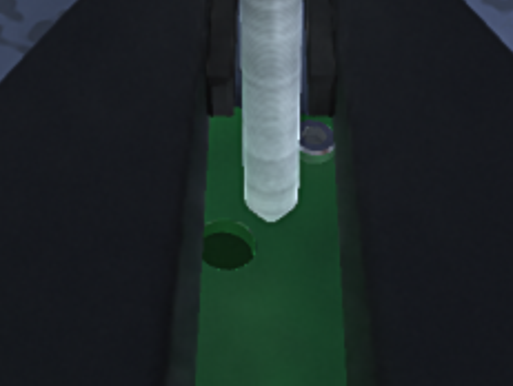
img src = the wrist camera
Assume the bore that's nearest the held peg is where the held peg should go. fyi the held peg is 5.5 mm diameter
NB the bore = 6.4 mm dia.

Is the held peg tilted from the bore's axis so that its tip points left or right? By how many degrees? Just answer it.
8° right

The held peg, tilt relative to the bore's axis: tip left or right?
Right

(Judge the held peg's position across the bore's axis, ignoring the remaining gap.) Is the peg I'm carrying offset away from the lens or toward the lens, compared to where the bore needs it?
It's offset away from the lens.

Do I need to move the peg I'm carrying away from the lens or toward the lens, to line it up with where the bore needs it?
I need to move it toward the lens.

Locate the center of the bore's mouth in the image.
(226, 243)

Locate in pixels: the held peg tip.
(271, 216)

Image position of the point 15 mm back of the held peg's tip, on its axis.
(271, 114)

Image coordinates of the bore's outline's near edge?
(220, 268)

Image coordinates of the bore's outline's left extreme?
(196, 237)

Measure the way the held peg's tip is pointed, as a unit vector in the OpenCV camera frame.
[-0.01, 0.80, 0.60]

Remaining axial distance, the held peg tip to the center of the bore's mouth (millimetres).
5 mm

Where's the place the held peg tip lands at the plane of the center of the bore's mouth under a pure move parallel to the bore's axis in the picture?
(264, 245)
